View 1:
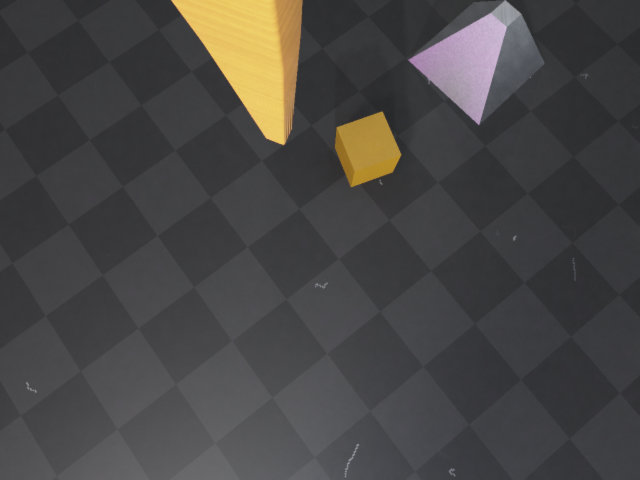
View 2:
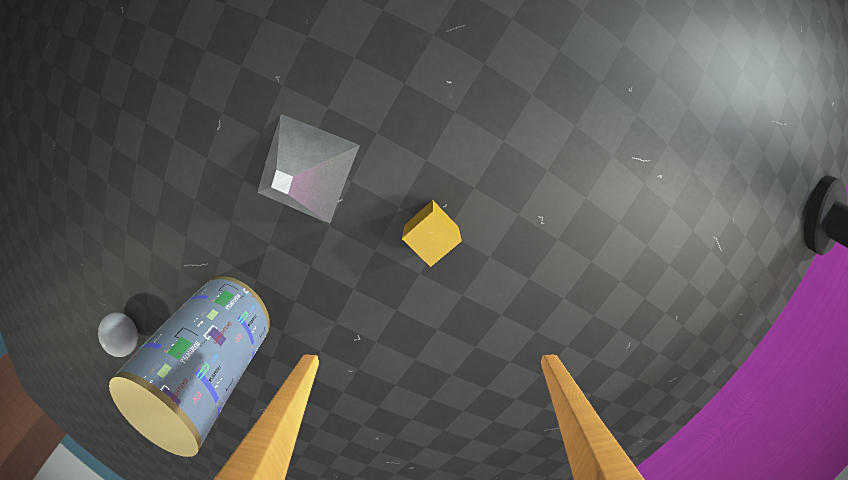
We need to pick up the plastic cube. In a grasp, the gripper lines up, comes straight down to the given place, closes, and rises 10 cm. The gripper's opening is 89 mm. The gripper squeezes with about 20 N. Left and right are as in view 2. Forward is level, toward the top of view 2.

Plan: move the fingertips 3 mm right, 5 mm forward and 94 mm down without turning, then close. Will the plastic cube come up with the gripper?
No

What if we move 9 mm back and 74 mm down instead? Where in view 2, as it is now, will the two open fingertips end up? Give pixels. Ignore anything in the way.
(354, 288) and (505, 288)

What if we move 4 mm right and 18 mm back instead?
(334, 390) and (542, 388)

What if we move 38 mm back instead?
(332, 419) and (525, 419)

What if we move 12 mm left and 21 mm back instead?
(299, 391) and (504, 396)
